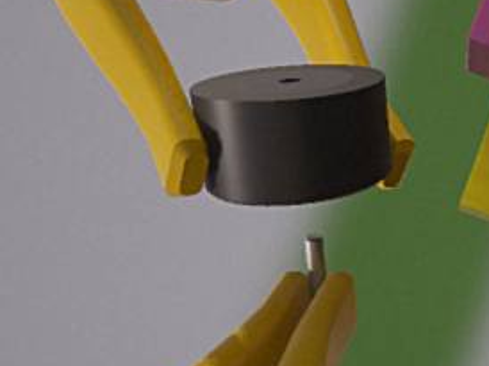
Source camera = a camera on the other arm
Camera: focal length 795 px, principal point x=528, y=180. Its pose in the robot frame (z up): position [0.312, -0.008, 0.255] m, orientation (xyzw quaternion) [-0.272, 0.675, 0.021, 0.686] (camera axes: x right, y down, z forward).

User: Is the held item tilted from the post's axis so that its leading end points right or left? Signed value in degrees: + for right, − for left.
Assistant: 1
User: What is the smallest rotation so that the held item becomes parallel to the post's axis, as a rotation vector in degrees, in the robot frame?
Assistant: [1, 0, 0]
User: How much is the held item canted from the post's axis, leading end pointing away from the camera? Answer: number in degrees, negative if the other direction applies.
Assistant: -1
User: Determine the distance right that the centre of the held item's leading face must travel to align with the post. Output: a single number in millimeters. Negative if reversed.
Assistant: 1.3
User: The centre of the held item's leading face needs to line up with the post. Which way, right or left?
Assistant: right
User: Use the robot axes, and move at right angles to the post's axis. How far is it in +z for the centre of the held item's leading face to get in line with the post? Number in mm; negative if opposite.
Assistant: -3.1
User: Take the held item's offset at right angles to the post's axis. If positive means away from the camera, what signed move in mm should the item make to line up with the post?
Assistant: -6.1 mm
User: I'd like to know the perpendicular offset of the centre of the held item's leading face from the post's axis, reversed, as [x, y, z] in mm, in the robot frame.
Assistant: [-5.1, -1.6, -3.1]
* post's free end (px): x=313, y=235
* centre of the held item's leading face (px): x=301, y=176
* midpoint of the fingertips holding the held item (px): x=303, y=172
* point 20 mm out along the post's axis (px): x=305, y=144
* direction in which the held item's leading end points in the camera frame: [0.02, 0.95, 0.31]
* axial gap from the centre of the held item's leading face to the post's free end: 11.3 mm
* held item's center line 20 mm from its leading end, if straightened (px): x=292, y=84
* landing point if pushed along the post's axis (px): x=306, y=226
